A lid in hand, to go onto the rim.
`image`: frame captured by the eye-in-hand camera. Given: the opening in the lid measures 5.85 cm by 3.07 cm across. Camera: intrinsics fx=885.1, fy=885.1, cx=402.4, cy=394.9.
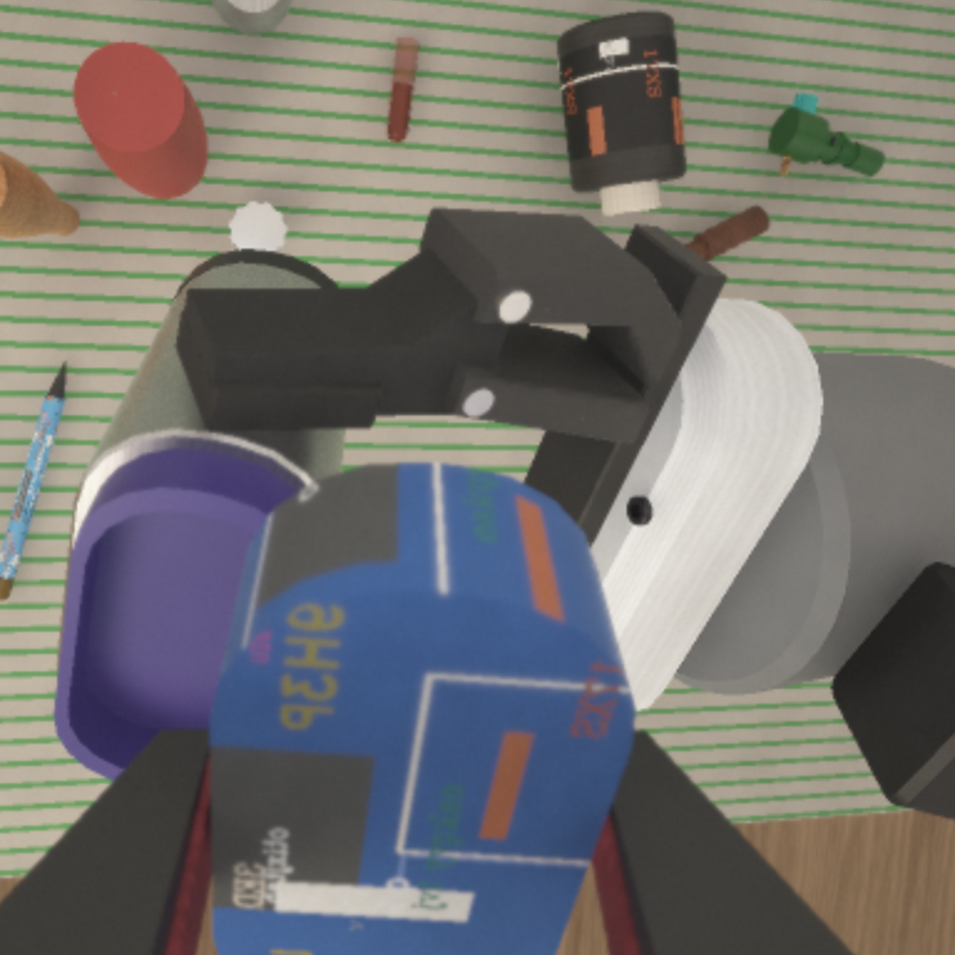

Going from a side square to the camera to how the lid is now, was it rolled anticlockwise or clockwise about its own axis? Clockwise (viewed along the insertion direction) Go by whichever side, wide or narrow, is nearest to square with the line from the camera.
Clockwise
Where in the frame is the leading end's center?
[402, 704]
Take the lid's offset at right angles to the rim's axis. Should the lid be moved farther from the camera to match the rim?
Yes
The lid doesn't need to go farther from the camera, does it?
Yes, it does.
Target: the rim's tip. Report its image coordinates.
[175, 659]
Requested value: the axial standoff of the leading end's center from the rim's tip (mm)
21.7 mm
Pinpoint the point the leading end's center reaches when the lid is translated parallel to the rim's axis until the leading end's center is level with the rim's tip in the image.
[402, 559]
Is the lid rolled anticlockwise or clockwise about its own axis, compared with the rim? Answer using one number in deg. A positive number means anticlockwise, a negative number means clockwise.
9.7
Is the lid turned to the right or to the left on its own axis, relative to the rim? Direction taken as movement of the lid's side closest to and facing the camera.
Left
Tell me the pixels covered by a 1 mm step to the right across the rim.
7.7
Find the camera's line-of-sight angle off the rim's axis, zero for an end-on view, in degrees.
49.3°
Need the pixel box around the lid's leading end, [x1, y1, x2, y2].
[239, 461, 596, 874]
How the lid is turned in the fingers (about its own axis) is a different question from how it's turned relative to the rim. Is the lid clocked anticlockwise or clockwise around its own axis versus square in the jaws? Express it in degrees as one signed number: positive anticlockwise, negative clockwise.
-5.9
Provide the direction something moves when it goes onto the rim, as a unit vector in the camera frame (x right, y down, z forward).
[0.00, -0.52, 0.86]
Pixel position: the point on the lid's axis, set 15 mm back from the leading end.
[402, 844]
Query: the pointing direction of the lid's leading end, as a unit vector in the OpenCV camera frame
[0.00, -0.52, 0.86]
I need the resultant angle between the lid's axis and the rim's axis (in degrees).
0.0°
